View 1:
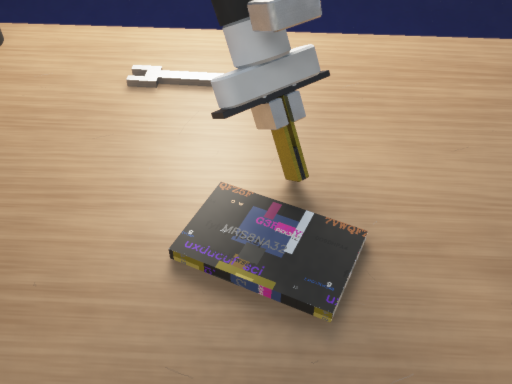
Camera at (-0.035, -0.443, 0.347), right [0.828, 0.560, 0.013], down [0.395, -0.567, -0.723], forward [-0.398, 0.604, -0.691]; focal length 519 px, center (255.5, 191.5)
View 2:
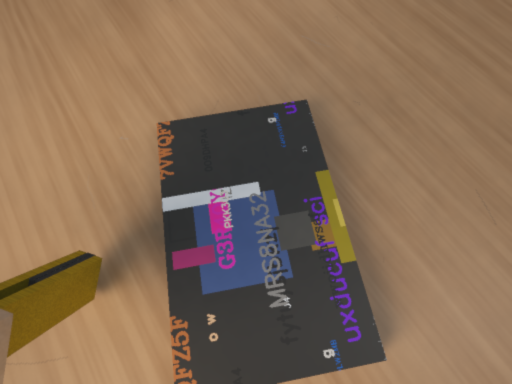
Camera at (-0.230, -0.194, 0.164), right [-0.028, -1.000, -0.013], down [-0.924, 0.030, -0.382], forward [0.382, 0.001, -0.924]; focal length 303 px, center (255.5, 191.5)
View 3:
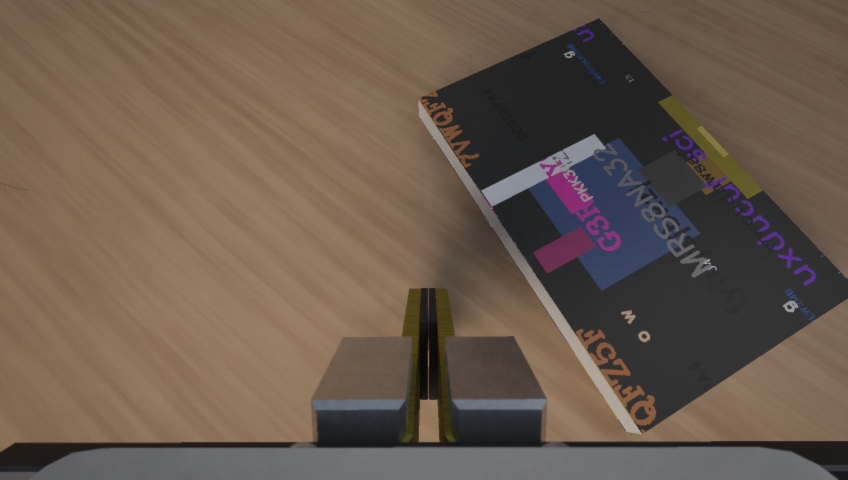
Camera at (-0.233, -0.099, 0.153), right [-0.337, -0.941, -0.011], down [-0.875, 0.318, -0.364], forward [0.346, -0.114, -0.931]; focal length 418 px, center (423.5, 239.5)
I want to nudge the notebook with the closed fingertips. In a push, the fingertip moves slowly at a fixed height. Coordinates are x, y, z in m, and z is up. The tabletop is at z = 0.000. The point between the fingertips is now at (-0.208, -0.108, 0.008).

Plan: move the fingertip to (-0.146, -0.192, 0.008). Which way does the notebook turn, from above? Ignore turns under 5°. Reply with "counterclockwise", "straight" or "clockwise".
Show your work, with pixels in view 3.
The push goes from (428, 319) to (567, 113).
In view 3, it goes mostly up.
The center of mass is at (610, 192).
The push's line passes left of the center of mass.
Pushing up, left of the center of mass, turns it clockwise.
Answer: clockwise
